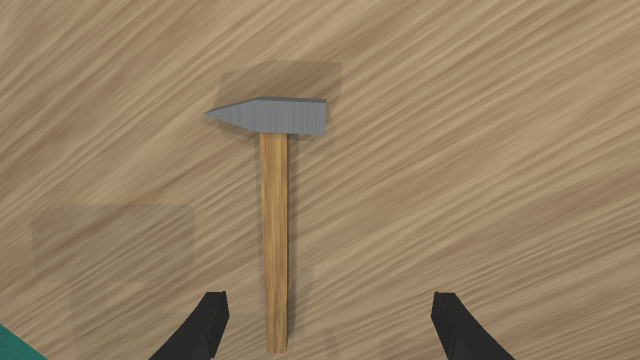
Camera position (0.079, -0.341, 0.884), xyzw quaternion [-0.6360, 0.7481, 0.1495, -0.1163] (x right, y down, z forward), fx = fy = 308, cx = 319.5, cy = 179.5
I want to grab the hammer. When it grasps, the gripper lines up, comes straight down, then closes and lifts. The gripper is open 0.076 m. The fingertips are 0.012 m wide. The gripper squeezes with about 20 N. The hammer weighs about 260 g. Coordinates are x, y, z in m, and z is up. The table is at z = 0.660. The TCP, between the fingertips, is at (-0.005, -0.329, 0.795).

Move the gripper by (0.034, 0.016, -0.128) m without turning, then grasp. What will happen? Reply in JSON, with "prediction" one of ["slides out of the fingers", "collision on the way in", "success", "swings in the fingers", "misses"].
{"prediction": "success"}

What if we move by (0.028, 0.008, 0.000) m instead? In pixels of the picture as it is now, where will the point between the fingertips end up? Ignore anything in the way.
(294, 242)

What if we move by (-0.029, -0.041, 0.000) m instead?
(441, 348)

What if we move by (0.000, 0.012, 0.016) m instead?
(293, 343)

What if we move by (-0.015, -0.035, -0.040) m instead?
(401, 259)

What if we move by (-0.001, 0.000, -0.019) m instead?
(329, 272)

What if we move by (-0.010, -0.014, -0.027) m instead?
(361, 273)

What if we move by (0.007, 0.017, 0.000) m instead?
(282, 294)
